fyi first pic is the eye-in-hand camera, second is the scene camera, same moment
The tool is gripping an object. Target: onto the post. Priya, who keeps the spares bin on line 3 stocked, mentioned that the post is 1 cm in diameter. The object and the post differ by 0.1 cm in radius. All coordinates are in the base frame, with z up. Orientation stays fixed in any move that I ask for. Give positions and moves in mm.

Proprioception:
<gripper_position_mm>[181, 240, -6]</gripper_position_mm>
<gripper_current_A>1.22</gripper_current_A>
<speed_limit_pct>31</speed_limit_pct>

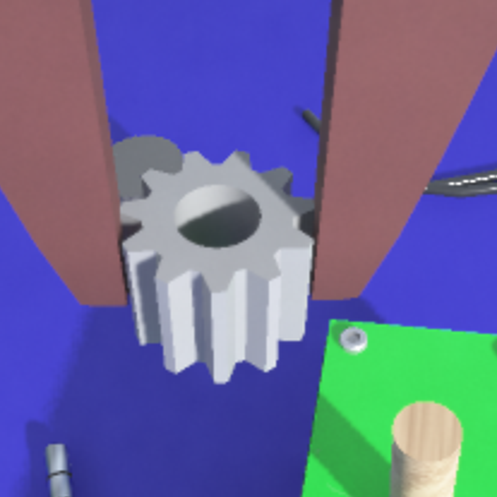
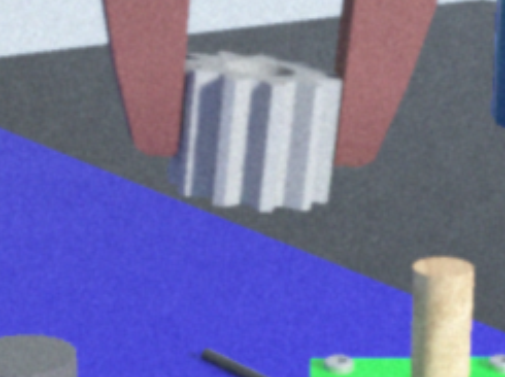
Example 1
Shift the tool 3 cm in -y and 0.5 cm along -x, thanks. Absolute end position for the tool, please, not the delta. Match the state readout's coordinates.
[176, 210, -6]
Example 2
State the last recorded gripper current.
1.22 A
